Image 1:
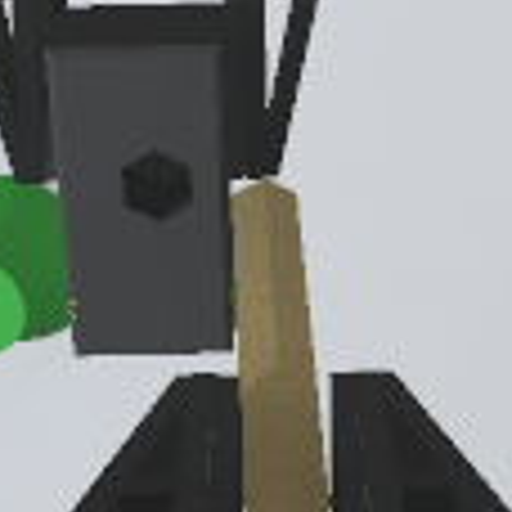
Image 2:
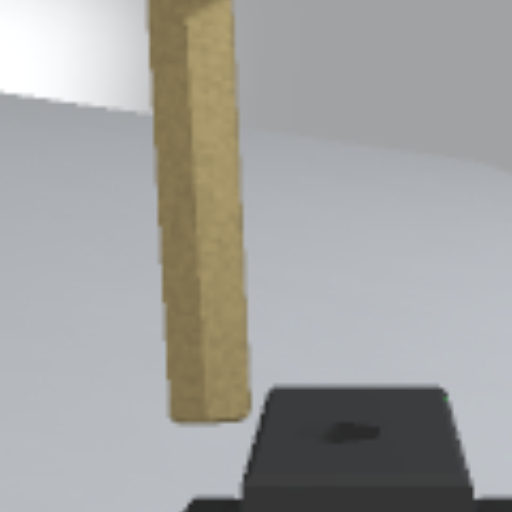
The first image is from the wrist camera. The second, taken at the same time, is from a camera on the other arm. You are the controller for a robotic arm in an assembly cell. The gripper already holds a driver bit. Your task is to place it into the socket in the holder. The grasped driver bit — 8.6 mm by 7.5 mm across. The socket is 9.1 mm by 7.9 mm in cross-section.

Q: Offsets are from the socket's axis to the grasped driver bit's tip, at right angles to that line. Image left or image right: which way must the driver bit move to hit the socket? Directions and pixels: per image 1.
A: Image left
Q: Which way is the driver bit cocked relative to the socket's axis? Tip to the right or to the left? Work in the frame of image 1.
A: Left
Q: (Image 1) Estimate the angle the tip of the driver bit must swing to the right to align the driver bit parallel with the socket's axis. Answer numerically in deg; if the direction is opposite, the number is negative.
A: 3
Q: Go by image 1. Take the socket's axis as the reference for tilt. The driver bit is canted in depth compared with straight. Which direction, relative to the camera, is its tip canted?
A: Toward the camera
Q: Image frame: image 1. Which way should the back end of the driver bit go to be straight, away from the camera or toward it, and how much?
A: Toward the camera, 6 degrees.
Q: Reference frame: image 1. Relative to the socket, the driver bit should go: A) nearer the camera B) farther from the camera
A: A
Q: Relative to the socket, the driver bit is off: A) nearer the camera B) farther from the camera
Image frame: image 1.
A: B
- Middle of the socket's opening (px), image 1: [157, 186]
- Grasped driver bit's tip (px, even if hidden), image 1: [264, 208]
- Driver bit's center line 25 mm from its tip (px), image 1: [273, 331]
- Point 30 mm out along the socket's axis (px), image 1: [139, 309]
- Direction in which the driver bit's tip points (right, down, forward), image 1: [-0.03, -0.59, 0.81]
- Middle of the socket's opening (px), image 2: [338, 432]
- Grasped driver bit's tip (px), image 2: [211, 420]
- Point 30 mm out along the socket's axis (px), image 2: [337, 103]
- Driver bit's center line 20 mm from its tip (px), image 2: [200, 207]
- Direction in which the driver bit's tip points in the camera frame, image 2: [0.03, 0.98, 0.17]
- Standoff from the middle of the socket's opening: 1 mm
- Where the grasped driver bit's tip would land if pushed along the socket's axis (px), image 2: [211, 425]
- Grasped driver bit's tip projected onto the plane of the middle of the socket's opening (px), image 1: [264, 206]
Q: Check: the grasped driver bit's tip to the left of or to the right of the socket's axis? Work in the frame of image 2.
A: Left
